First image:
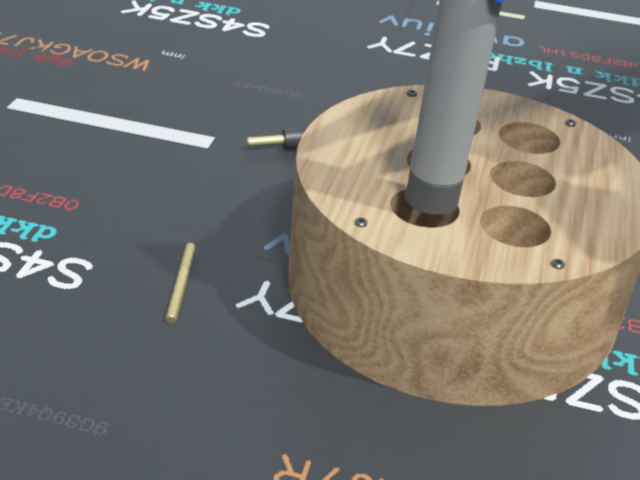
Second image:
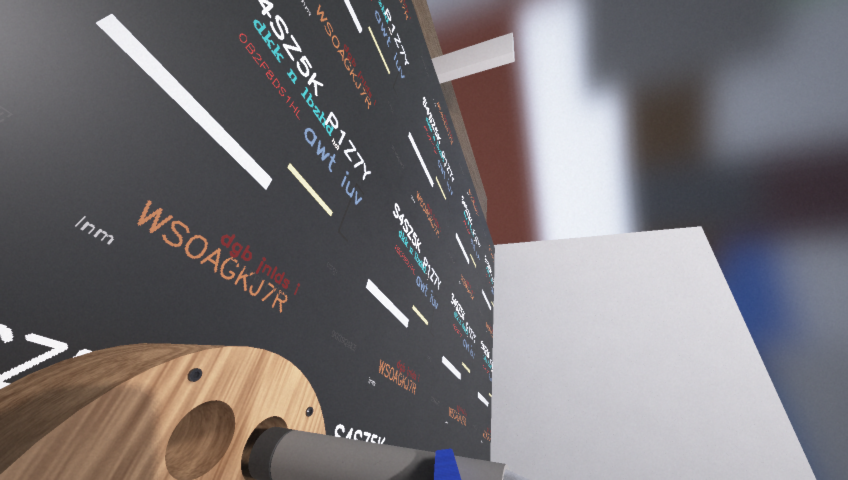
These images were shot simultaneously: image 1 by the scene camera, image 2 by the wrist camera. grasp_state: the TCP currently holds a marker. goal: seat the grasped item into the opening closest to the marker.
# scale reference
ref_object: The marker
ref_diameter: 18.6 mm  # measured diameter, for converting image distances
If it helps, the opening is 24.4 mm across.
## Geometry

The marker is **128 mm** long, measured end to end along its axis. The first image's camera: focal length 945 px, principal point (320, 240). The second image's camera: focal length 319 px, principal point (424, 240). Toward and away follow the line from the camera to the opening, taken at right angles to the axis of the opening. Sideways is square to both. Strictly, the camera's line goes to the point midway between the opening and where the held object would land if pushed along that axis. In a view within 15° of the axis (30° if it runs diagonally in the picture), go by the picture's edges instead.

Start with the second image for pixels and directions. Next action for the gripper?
It's lined up and straight, so slide it straight in.
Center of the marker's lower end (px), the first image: (431, 200)
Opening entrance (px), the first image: (425, 207)
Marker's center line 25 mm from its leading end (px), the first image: (443, 138)
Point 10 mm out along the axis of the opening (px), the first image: (429, 183)
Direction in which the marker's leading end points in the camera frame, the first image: [-0.09, 0.80, 0.60]
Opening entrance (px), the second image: (266, 448)
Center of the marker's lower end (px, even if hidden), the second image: (266, 452)
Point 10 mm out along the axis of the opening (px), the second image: (284, 451)
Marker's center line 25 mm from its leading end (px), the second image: (313, 461)
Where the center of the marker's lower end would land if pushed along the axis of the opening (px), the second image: (262, 451)
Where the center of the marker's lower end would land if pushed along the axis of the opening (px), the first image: (430, 206)
